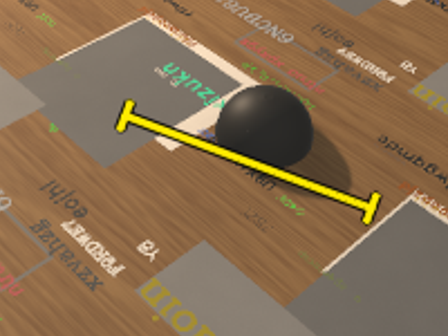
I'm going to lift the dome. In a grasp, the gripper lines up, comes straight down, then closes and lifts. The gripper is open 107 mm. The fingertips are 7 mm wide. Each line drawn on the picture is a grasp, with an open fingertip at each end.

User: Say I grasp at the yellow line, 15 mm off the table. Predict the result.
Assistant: The fingers miss it, and close on air.
